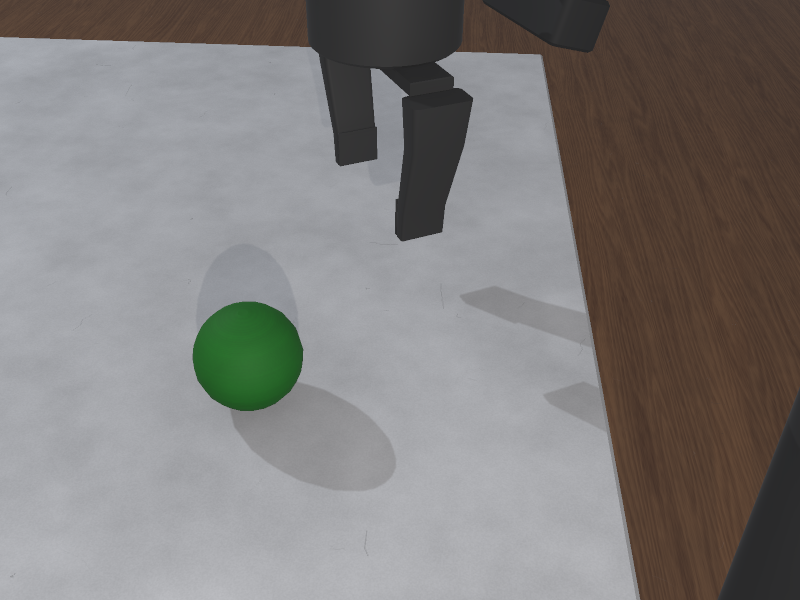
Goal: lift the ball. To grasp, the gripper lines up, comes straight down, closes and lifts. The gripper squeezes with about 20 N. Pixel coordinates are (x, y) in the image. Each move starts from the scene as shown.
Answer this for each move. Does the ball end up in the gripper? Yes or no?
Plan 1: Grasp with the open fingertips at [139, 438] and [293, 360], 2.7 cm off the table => No
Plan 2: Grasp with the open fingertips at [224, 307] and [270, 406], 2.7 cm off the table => Yes
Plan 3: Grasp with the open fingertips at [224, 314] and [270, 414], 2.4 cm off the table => Yes
